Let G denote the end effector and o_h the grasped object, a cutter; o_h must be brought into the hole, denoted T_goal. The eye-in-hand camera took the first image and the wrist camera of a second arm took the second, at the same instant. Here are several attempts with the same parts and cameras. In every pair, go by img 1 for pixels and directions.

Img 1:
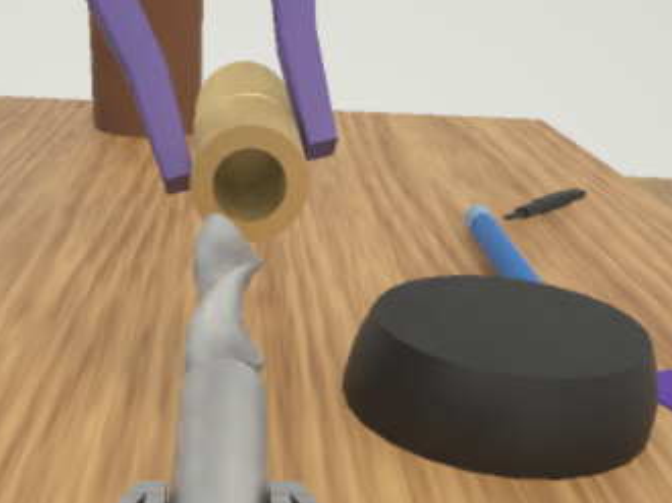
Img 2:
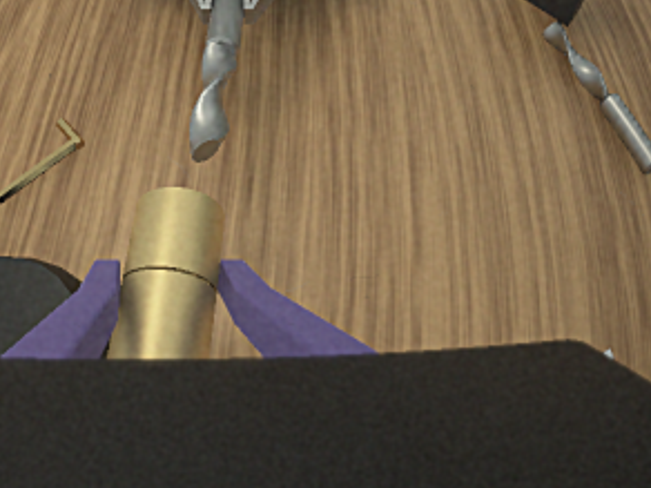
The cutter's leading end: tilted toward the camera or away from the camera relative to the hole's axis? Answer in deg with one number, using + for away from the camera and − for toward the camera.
-4
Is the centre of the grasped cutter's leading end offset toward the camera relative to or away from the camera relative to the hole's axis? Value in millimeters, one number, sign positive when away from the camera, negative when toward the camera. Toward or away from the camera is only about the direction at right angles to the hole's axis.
+2

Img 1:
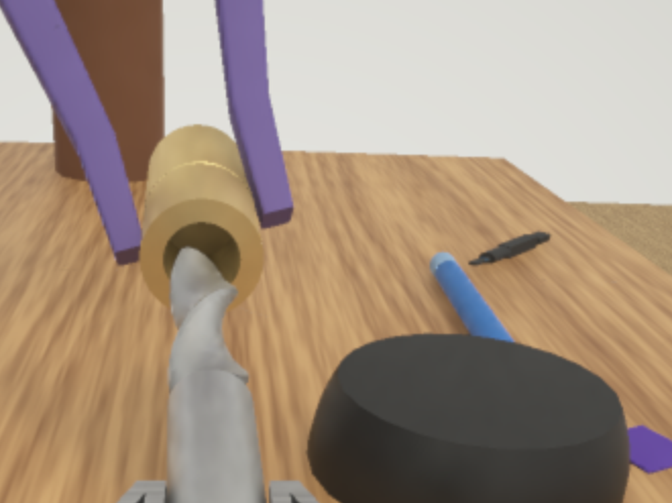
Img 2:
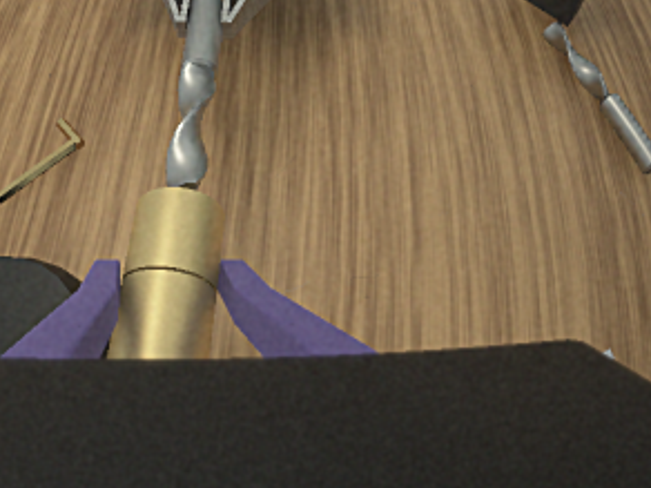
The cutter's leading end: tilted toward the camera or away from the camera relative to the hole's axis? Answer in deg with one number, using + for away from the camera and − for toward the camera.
0
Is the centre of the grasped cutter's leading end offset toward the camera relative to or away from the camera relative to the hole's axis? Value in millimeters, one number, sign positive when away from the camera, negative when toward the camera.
0

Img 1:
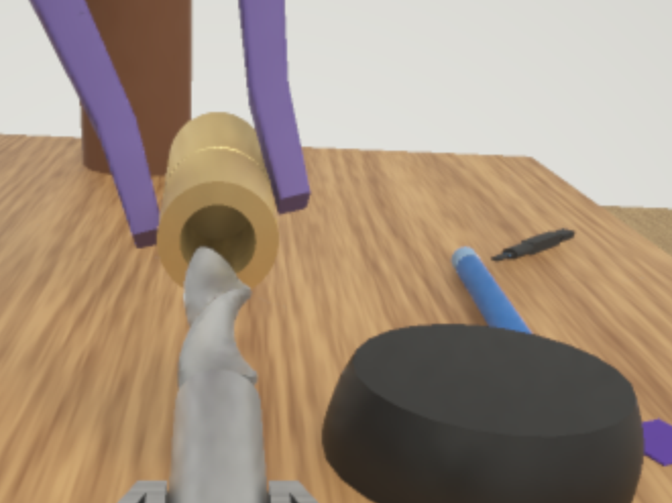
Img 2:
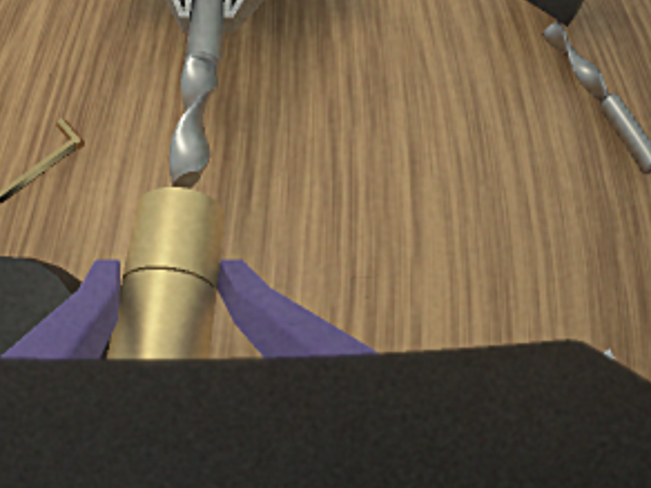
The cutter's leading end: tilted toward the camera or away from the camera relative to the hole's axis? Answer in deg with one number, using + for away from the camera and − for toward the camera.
0
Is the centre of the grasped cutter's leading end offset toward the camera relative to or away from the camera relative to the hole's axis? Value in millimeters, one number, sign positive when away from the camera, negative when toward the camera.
+2

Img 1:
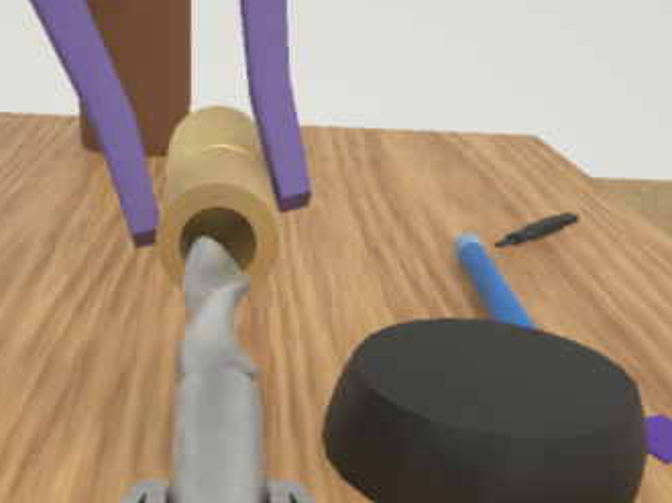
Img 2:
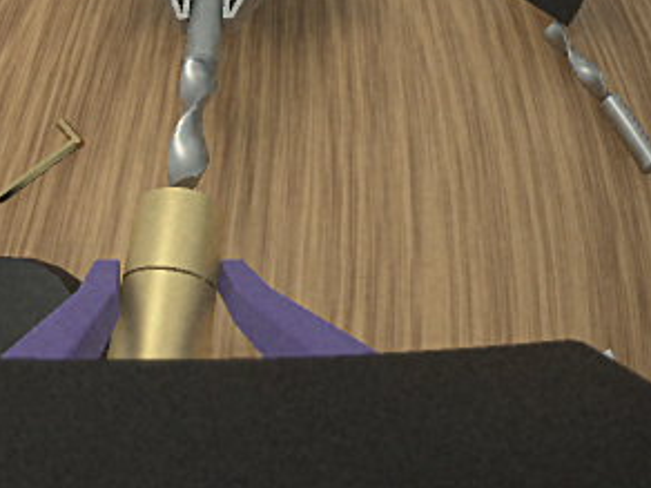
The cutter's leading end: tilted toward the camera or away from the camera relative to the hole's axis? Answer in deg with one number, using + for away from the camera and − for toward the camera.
0
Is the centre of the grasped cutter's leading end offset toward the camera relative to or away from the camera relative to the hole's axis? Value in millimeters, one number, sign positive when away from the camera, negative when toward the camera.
0
